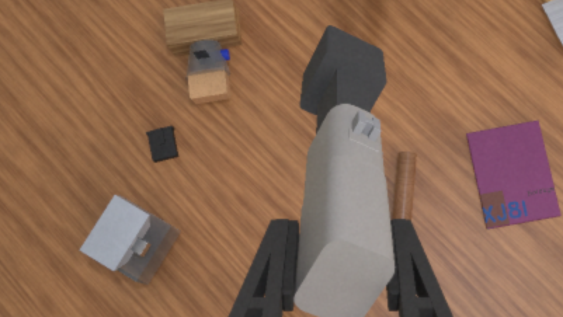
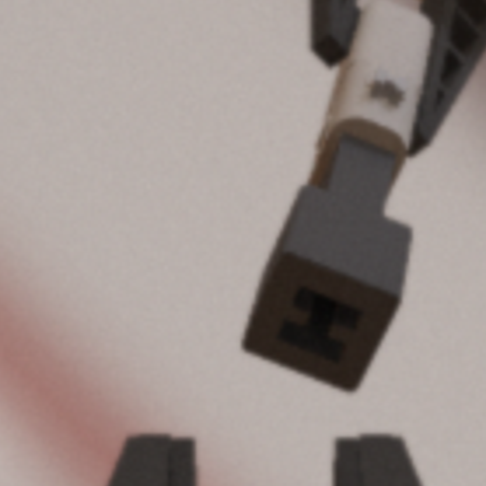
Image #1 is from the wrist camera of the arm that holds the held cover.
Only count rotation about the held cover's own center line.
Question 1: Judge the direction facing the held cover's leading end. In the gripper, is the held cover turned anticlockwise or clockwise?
anticlockwise
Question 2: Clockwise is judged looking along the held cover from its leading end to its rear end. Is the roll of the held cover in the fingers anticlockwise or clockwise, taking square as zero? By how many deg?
26 degrees anticlockwise
